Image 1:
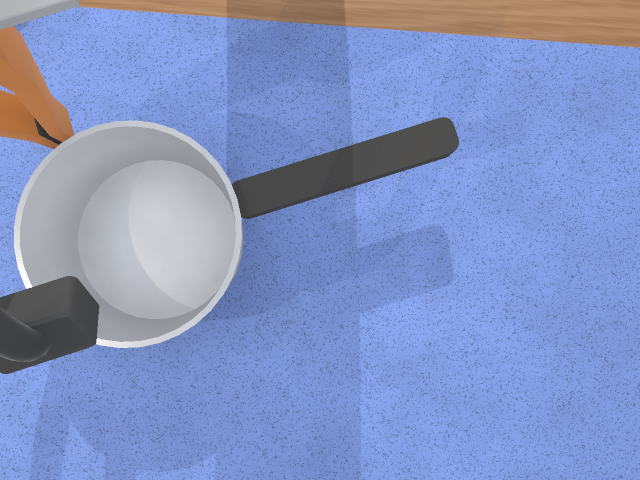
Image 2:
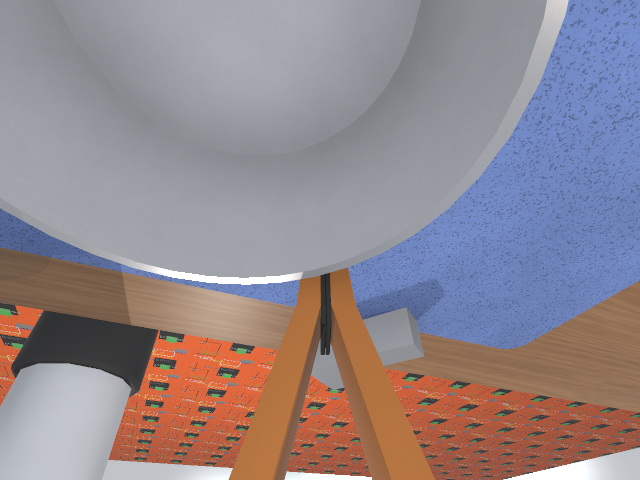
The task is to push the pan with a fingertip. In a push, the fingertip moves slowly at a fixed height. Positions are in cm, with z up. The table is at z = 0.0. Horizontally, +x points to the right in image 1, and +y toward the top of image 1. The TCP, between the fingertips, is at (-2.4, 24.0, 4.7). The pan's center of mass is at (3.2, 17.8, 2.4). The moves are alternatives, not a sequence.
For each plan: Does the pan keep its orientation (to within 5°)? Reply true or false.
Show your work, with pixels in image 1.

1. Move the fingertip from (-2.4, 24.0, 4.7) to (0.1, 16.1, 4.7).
Center of mass: (162, 232)
Path: (60, 128) to (97, 258)
Looking along the push, its line passes 3.5 cm right of the center of mass.
Pushing on the right turns it counterclockwise.
Answer: false

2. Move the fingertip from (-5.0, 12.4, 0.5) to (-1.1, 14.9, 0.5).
Center of mass: (162, 232)
Path: (47, 315) to (106, 278)
Looking along the push, its line passes 0.1 cm right of the center of mass.
That leaves almost no lever to turn it.
Answer: true
